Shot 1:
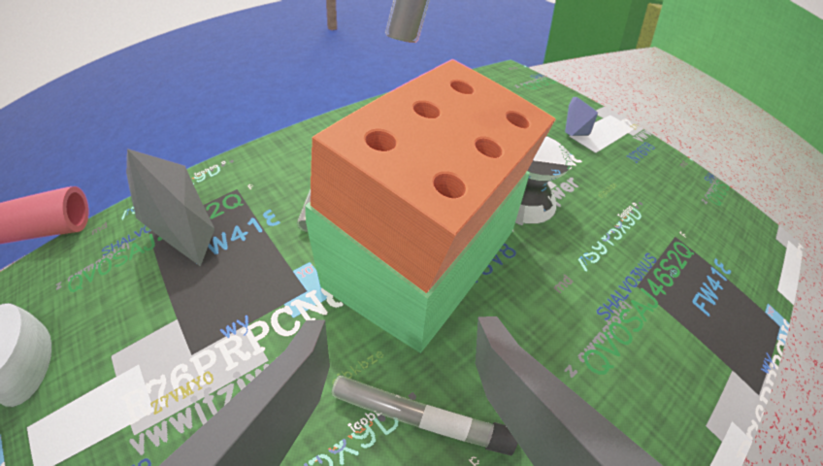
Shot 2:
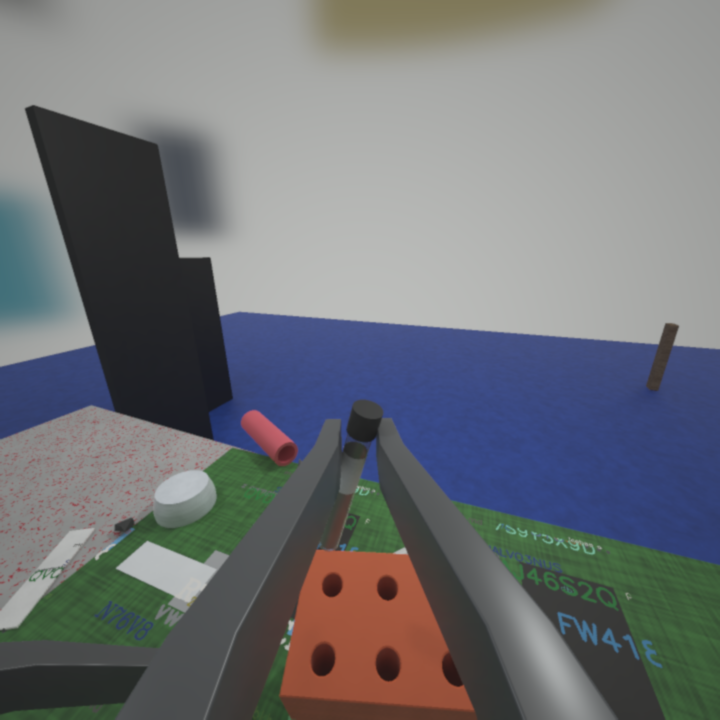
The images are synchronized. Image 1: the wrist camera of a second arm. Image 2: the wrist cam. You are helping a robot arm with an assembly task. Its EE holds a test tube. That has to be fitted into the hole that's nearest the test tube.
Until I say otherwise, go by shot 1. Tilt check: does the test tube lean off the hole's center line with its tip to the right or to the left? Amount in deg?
2° left
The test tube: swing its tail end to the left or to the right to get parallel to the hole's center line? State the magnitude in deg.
2° left
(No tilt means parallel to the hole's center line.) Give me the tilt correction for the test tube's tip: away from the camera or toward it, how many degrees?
Away from the camera, 16°
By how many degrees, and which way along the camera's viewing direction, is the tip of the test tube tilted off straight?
16° toward the camera
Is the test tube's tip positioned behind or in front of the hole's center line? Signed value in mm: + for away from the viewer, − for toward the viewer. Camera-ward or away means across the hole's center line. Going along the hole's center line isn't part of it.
1.3
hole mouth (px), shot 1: (381, 139)
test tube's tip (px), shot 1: (401, 38)
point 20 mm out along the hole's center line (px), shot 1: (389, 98)
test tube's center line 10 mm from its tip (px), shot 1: (408, 10)
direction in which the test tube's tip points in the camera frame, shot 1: [-0.25, 0.77, 0.59]
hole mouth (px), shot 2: (332, 584)
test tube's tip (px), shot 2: (328, 542)
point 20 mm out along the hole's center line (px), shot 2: (329, 567)
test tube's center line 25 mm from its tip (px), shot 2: (337, 510)
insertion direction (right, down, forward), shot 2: [0.02, 0.86, 0.51]
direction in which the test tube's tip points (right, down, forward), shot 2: [-0.24, 0.88, 0.41]
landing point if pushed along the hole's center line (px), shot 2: (333, 582)
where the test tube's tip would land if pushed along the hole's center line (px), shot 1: (380, 137)
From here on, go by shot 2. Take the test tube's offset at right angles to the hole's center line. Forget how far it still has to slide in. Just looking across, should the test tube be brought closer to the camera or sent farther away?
closer
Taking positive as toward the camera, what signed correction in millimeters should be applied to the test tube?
+0.8 mm
